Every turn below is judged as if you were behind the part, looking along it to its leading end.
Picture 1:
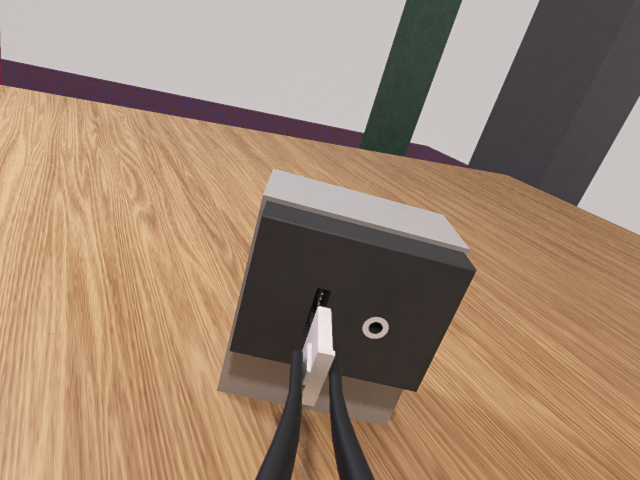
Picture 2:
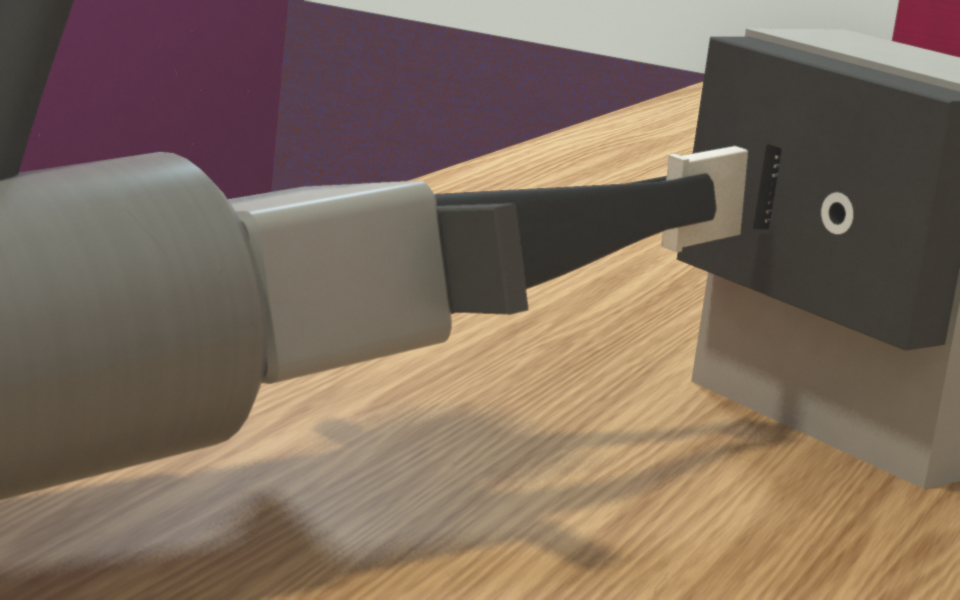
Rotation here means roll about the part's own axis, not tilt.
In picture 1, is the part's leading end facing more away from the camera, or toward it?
away

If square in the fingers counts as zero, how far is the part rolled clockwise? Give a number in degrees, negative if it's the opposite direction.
16

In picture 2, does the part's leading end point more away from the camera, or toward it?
away
